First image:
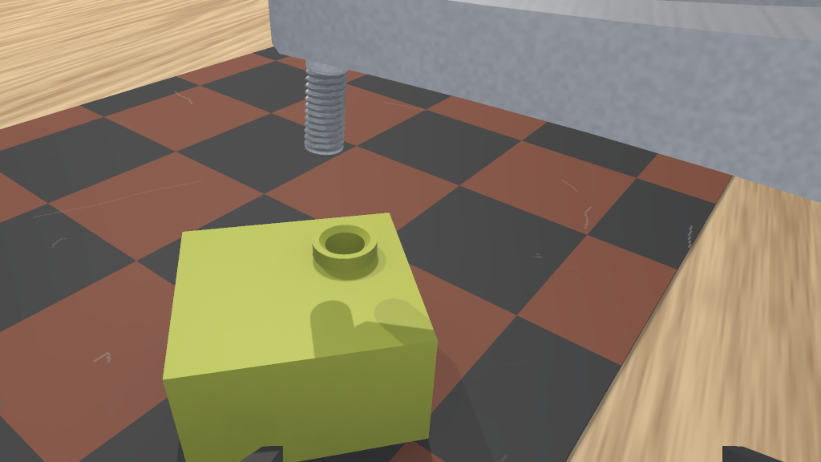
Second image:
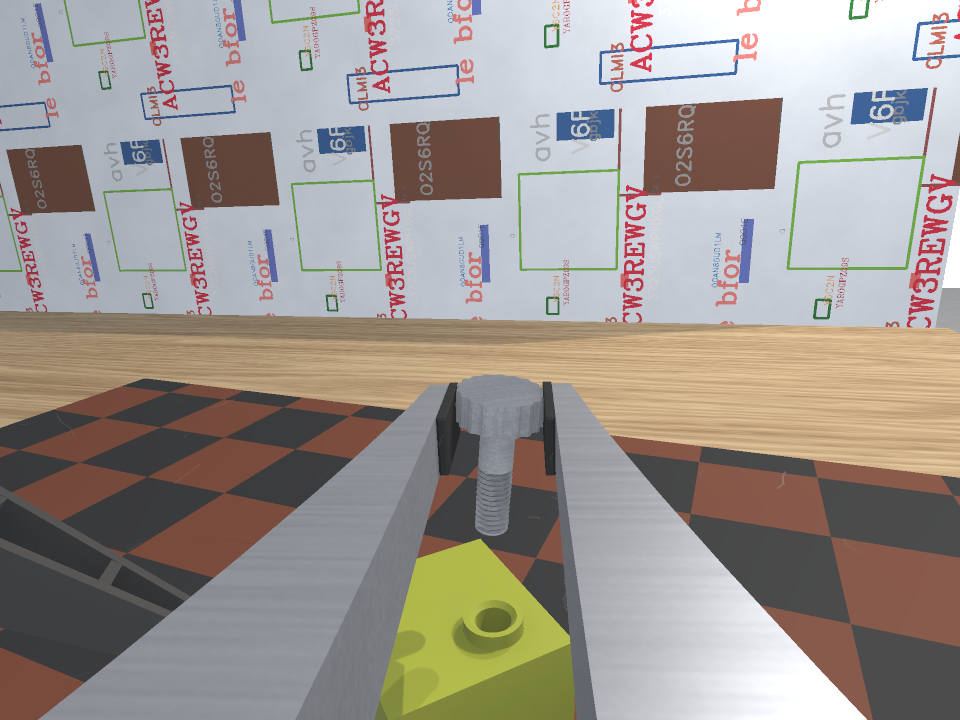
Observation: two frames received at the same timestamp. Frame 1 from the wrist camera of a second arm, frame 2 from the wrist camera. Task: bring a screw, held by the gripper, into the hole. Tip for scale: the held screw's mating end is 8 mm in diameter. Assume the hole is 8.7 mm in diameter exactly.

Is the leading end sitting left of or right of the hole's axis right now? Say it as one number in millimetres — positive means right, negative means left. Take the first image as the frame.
-3.7
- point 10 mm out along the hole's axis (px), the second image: (491, 579)
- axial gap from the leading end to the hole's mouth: 21.3 mm
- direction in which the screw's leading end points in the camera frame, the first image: [-0.11, 0.86, 0.49]
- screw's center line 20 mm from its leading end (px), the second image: (496, 449)

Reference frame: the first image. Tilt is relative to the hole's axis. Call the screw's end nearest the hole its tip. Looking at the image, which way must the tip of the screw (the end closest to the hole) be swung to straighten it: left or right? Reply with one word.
right
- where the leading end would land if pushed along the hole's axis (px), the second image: (494, 604)

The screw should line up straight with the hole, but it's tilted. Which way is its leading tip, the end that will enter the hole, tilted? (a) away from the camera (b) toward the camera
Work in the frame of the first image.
b
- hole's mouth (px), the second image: (493, 615)
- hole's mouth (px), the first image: (344, 239)

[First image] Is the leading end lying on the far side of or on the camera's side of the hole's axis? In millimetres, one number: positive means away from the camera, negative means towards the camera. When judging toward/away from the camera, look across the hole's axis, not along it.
+1.7

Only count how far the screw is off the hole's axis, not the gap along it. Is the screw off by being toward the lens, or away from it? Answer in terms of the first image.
Away from the lens, 1.7 mm.
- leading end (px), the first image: (323, 147)
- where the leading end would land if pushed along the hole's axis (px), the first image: (327, 235)
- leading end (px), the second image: (491, 526)
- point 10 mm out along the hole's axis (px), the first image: (343, 200)
